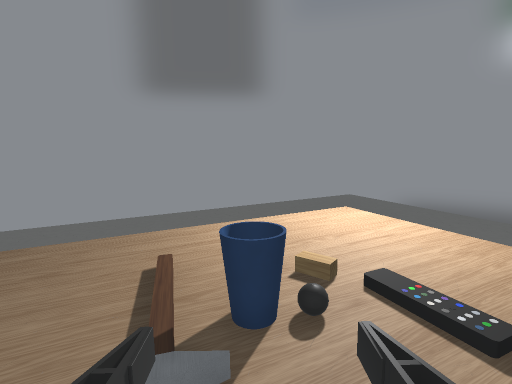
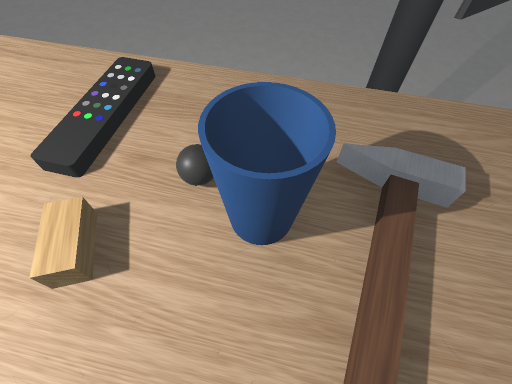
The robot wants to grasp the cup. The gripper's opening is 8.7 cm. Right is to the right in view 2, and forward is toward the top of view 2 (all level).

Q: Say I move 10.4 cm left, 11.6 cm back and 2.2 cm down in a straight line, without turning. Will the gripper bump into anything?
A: No
